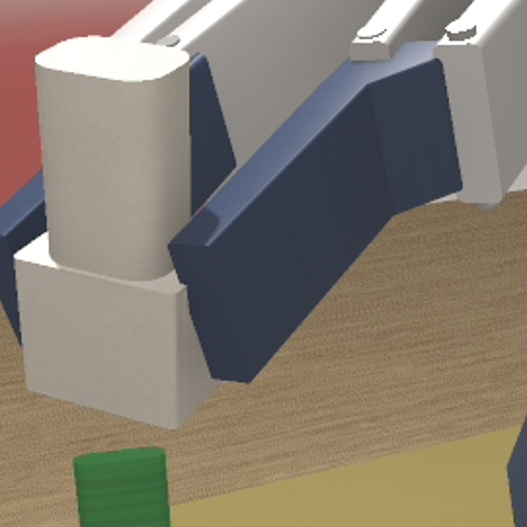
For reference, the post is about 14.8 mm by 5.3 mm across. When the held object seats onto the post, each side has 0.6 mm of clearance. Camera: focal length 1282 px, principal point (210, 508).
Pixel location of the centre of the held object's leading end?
(125, 384)

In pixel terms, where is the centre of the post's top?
(119, 455)

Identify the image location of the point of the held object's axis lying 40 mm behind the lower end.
(115, 131)

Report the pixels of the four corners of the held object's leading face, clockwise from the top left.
(23, 390), (79, 341), (226, 379), (176, 432)

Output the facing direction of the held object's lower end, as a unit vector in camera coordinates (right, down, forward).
[-0.01, 0.80, 0.60]

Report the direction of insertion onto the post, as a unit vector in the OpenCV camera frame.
[0.06, 0.92, 0.38]

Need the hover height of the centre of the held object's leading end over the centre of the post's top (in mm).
11.9 mm

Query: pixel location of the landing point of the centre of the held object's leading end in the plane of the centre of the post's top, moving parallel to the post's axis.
(131, 457)

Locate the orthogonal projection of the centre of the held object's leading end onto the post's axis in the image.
(112, 383)

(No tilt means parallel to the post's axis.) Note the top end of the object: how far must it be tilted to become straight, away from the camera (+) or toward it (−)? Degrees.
14°

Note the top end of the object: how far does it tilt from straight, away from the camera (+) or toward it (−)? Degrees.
-14°

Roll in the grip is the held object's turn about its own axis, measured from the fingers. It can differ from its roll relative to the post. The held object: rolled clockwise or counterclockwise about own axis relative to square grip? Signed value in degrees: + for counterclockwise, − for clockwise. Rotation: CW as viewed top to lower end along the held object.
6

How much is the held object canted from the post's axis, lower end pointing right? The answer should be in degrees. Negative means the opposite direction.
-2

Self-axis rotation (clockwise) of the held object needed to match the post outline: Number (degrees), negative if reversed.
-38

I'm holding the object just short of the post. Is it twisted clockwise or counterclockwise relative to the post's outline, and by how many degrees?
Clockwise, 38 degrees.
